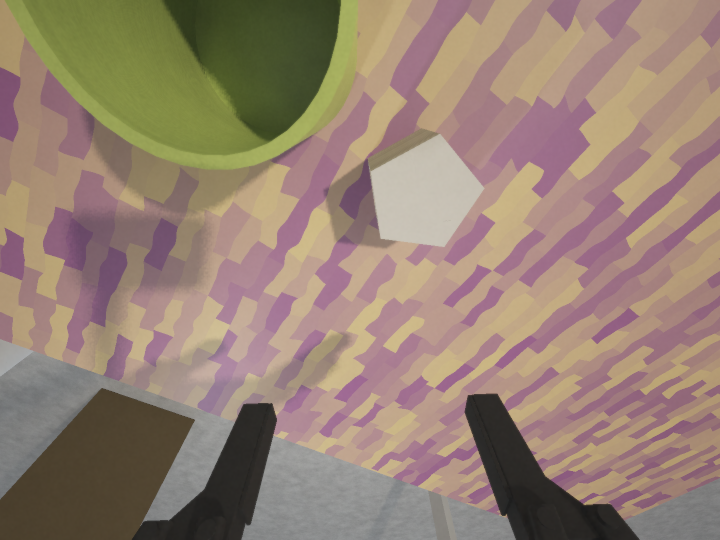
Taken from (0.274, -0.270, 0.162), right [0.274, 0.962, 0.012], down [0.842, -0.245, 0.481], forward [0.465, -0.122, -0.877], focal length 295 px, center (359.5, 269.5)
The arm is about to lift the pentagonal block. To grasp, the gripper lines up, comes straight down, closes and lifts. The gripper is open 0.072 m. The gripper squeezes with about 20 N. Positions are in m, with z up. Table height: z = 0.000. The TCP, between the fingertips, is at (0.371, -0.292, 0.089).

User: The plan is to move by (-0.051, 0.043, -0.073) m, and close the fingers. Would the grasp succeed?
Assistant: Yes

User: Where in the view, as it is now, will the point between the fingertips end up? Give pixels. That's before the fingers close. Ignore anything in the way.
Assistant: (421, 194)
